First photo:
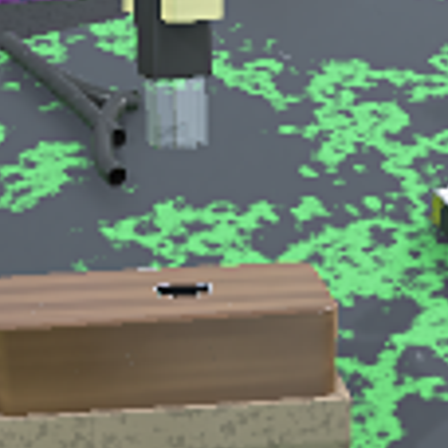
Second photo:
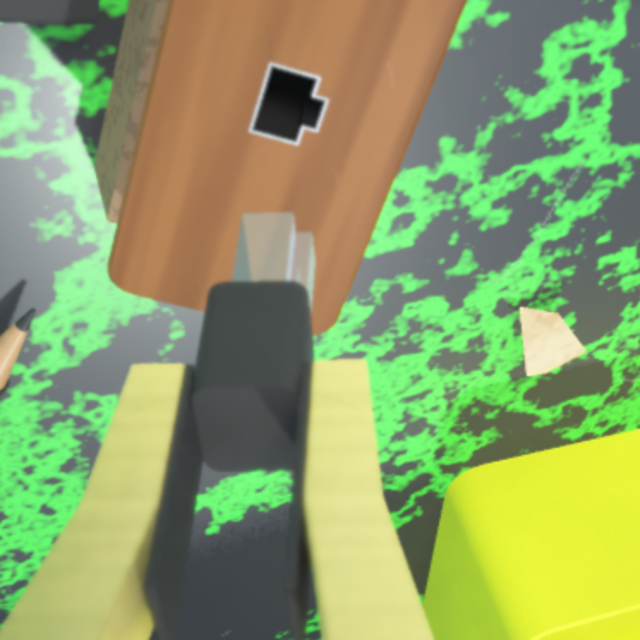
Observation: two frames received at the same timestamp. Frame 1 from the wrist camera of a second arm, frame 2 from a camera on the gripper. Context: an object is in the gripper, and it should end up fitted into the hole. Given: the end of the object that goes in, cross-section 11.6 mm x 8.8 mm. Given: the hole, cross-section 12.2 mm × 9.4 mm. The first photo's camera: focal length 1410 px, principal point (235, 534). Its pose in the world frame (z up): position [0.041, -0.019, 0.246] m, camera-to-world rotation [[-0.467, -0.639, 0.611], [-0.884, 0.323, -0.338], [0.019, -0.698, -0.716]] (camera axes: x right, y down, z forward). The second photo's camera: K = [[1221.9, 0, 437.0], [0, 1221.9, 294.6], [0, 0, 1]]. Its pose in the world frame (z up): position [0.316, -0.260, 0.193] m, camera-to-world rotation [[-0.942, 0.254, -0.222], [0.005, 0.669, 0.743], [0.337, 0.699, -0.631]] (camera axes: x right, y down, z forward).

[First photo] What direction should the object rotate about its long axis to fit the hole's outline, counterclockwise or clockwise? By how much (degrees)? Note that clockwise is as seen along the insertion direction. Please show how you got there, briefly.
Across its leading end, its midline runs from (153, 146) to (200, 141)
Matched to the hole, that would run from (151, 145) to (202, 143)
So it's rolled about 20° counterclockwise
=> clockwise, 20 deg

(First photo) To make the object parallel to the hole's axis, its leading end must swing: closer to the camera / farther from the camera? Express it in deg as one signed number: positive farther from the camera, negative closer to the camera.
0

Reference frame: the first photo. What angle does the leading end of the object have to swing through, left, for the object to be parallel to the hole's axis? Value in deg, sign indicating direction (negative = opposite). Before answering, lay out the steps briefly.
Leading end at (177, 144)
20 mm back along its center line: (173, 51)
If it were straight, that would be at (173, 51)
The difference has a component of 0.0 px left
At about 4.55 px/mm, that's 0.0 / 4.55 = 0.0 mm
Its tail end leans asin(0.0 / 20) = 0° that way
=> 0

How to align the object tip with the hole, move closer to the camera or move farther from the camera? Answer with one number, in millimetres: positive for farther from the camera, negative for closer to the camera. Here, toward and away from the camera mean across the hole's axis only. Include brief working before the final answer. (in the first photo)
The first photo: leading end at (177, 144), hole at (183, 289)
The second photo: leading end at (272, 246), hole at (284, 104)
Let g be the gap along the axis, d the offset away from the first photo's camera, and s the offset to the right in the first photo
s ≈ -0.1 mm
In the first photo it looks 32.5 mm out along the axis: 0.96 g + 0.28 d = 32.5
In the second photo it looks 0.8 mm across the axis (right is positive): -0.98 d + 0.22 s = 0.8
Solving: g = 34.1 mm, d = -0.8 mm
=> 0.8
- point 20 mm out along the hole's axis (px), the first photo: (180, 205)
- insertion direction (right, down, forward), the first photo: [0.02, 0.90, 0.45]
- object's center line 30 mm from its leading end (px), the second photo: (252, 411)
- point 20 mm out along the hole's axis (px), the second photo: (274, 181)
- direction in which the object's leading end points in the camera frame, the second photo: [-0.03, -0.66, 0.75]
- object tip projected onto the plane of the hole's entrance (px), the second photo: (289, 107)
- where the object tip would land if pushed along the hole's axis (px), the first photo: (183, 290)
